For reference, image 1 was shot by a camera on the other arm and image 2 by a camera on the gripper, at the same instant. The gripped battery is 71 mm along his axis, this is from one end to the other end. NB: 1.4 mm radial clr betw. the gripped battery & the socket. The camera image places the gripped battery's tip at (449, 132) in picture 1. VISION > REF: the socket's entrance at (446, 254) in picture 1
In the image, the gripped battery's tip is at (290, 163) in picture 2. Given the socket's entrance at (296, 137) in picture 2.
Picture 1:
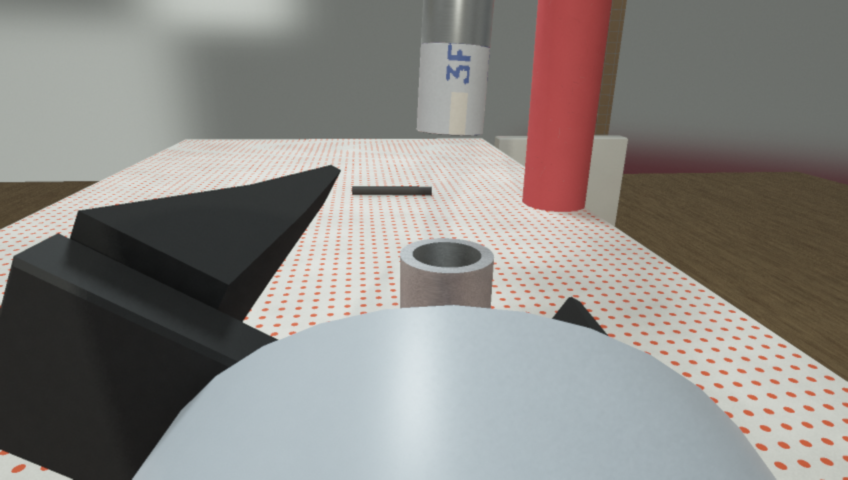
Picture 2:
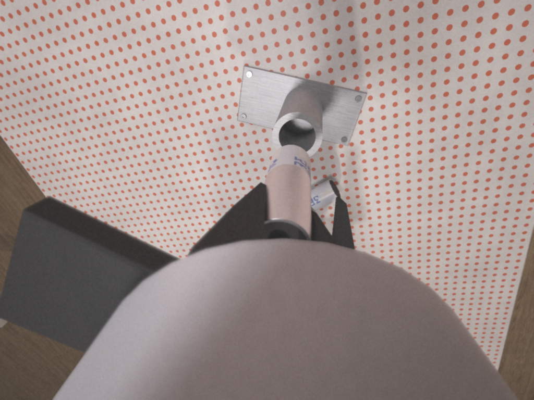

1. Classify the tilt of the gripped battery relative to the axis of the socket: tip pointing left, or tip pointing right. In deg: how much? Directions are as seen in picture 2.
Left, 1 degree
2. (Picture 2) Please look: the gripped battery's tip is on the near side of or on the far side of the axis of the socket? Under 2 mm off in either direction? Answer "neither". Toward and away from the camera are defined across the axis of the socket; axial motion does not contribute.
neither
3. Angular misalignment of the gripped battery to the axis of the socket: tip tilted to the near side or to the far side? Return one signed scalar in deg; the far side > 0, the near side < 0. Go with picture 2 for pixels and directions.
4
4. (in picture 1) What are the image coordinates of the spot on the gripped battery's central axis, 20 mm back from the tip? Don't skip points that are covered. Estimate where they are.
(454, 66)
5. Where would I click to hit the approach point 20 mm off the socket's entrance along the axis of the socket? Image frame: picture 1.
(448, 197)
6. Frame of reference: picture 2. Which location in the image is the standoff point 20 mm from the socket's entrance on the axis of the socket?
(294, 149)
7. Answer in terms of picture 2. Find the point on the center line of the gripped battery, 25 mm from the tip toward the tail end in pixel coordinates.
(287, 184)
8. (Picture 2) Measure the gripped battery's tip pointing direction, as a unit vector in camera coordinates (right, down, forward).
[0.12, -0.49, 0.86]
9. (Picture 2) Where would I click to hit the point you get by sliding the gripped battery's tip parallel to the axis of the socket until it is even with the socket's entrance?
(296, 135)
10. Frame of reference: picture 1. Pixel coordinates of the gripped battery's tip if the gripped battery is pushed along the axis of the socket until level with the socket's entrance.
(445, 252)
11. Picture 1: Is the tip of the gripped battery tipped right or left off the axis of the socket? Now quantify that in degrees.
Left, 2 degrees
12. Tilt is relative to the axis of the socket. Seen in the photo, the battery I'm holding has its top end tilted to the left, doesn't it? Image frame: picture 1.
No
